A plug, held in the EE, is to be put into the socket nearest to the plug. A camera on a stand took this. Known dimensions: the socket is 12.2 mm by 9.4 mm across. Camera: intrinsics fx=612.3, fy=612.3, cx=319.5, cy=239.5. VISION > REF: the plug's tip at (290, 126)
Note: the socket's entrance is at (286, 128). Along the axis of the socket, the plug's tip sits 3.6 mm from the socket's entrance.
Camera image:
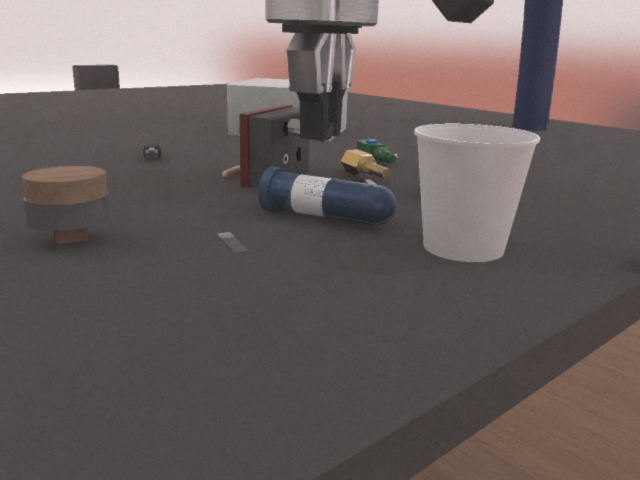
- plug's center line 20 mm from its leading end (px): (312, 129)
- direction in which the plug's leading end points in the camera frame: [-0.90, -0.17, 0.39]
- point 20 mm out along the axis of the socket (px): (307, 131)
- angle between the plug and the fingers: 90 degrees
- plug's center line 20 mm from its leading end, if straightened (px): (312, 128)
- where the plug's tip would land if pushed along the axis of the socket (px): (286, 126)
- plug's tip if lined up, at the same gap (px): (289, 129)
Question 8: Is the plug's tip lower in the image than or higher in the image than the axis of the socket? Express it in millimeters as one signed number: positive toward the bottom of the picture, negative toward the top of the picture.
-2.1
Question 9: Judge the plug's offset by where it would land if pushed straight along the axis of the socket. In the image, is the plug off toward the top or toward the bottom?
Top
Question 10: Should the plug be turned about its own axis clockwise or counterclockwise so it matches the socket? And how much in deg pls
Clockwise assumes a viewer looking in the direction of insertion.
Unclear from this view: probably between 8 degrees counterclockwise and 41 degrees counterclockwise. A closer look or another angle would help.
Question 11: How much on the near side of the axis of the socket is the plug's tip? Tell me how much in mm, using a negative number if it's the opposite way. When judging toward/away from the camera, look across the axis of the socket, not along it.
-0.5
